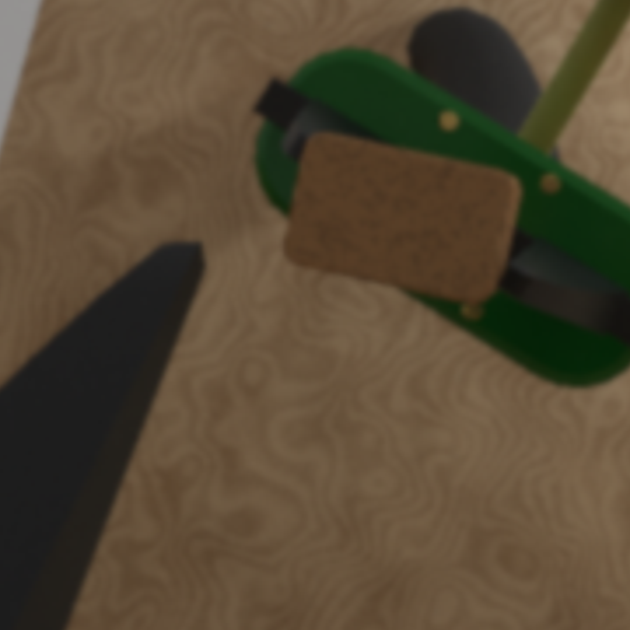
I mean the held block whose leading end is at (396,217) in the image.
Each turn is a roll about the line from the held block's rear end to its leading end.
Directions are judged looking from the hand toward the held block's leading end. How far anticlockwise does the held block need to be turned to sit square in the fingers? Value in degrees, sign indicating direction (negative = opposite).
19
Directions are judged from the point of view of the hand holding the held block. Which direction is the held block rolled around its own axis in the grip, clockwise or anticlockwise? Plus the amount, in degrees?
Clockwise, 19 degrees
